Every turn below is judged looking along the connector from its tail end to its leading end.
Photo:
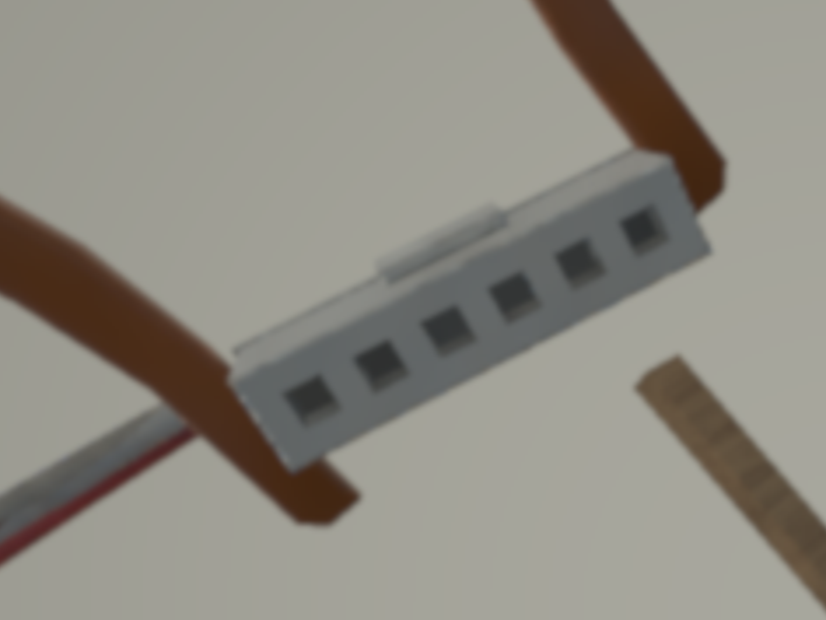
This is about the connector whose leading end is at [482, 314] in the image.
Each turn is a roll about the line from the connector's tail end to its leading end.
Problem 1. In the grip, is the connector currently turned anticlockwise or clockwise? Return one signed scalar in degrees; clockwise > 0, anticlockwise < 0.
-12
